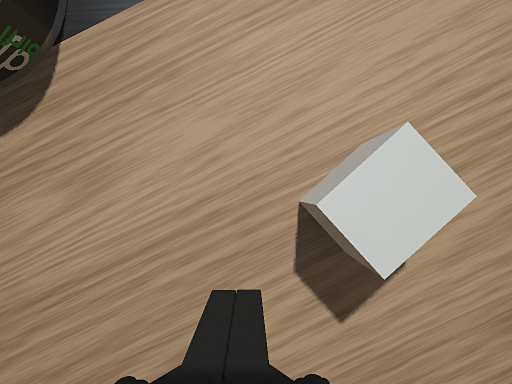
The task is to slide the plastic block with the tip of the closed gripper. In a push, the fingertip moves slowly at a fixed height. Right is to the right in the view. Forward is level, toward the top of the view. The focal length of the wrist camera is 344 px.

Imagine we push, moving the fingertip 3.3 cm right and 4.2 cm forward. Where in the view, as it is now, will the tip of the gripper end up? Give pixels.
(327, 195)

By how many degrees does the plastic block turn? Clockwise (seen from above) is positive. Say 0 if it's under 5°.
31

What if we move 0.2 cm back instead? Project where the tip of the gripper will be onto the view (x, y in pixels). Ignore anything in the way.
(236, 316)
